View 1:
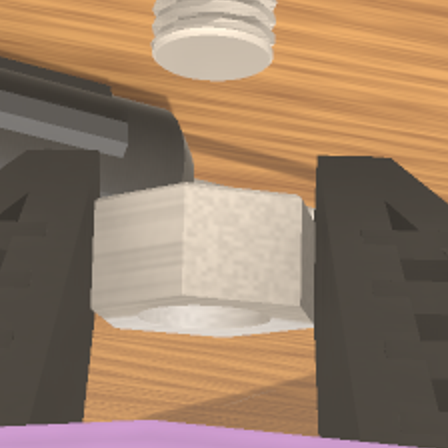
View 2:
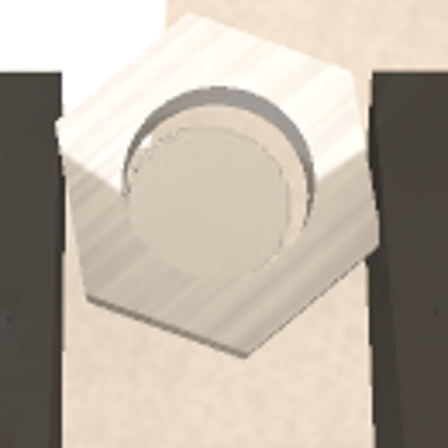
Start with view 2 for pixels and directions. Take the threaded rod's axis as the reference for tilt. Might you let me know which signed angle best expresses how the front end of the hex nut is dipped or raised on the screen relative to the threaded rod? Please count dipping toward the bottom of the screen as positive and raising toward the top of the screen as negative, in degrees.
+5.7°
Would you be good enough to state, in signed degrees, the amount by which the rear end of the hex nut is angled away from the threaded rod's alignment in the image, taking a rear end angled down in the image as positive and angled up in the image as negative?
-5.7°
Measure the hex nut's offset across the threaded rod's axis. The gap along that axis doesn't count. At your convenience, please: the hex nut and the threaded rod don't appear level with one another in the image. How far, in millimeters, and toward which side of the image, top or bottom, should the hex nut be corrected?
Toward the bottom, 0.6 mm
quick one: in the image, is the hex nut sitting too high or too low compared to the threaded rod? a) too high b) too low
a
